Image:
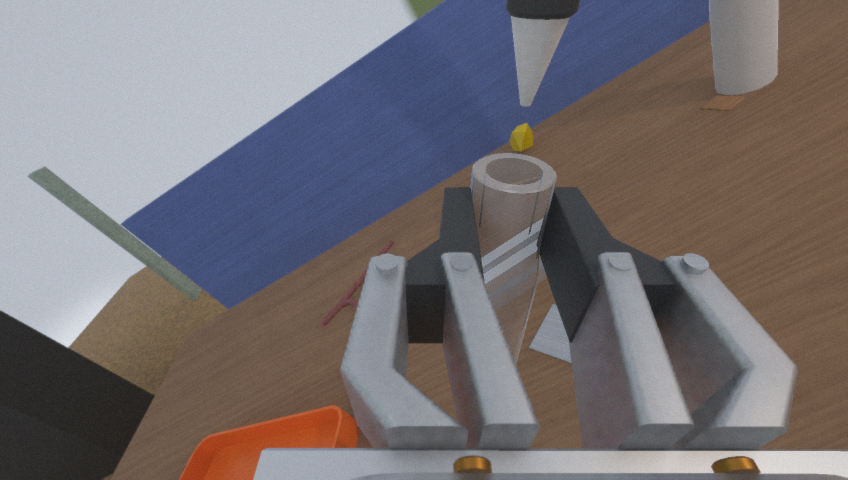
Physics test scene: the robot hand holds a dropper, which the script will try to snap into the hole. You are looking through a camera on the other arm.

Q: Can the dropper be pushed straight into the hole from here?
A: Yes. It's lined up and straight, so push it straight in.
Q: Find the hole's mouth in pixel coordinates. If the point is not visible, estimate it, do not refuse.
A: (513, 170)
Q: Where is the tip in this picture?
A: (525, 104)
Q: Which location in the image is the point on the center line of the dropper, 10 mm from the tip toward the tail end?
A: (533, 58)
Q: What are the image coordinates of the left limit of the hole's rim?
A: (485, 167)
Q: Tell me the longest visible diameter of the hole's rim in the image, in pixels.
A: 58
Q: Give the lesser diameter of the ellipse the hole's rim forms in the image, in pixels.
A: 26
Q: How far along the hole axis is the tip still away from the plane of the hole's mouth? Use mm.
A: 16.9 mm
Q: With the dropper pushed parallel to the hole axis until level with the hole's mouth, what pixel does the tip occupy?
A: (514, 170)
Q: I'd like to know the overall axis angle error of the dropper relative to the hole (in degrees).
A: 0
